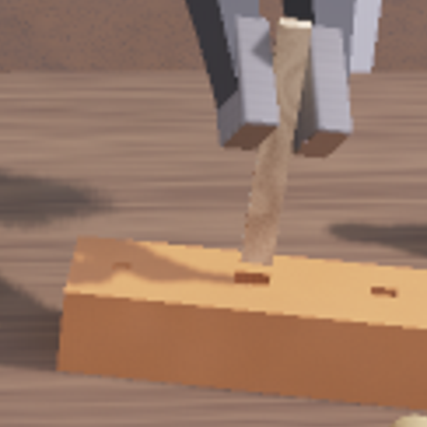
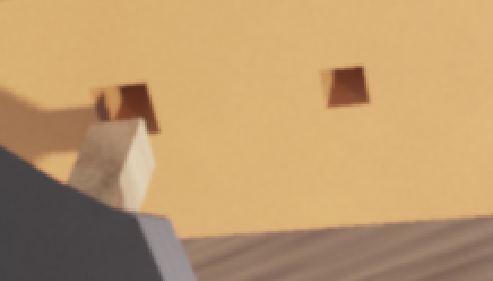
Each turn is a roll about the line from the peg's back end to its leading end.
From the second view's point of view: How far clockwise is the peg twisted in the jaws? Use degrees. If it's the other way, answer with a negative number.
25
